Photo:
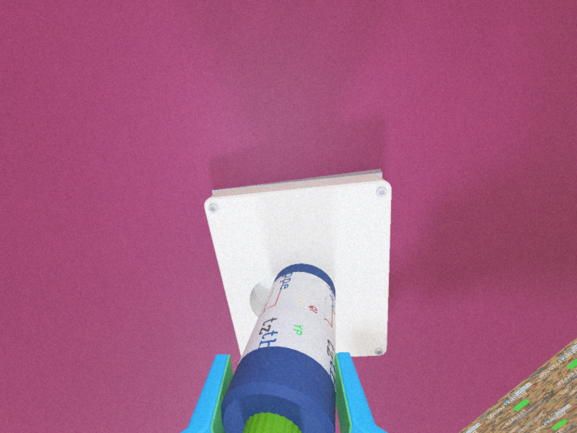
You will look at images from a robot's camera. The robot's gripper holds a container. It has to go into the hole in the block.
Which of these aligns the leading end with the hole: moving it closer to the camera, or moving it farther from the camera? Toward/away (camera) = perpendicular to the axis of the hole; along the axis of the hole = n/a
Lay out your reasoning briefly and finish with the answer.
Leading end at (304, 289), hole at (280, 302)
Gap along the axis ≈ 2.4 mm
Pushed straight in, it lands at (304, 287)
Its miss has a component of 16.8 px closer to the camera
Scale that way ≈ 1.35 px/mm
Offset = 16.8 / 1.35 = 12.4 mm
Final answer: Farther
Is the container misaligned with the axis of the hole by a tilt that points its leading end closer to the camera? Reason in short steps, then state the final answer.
Leading end at (304, 289)
50 mm back along its center line: (289, 362)
If it were straight, that would be at (305, 368)
The difference has a component of 3.7 px closer to the camera
At about 1.8 px/mm, that's 3.7 / 1.8 = 2.1 mm
Its back end leans asin(2.1 / 50) = 2° that way, so its leading end points farther from the camera
Final answer: No
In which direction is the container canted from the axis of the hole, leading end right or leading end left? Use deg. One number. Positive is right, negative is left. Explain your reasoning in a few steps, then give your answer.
Leading end at (304, 289)
50 mm back along its center line: (289, 362)
If it were straight, that would be at (305, 368)
The difference has a component of 16.6 px left
At about 2.5 px/mm, that's 16.6 / 2.5 = 6.6 mm
Its back end leans asin(6.6 / 50) = 8° that way, so its leading end points right
Final answer: 8
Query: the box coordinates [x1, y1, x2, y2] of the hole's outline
[249, 275, 311, 326]
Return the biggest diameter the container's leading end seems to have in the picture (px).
56 px
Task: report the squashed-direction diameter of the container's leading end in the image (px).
47 px
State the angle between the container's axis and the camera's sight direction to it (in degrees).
35°
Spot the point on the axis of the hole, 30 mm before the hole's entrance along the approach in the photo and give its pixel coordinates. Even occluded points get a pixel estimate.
(275, 342)
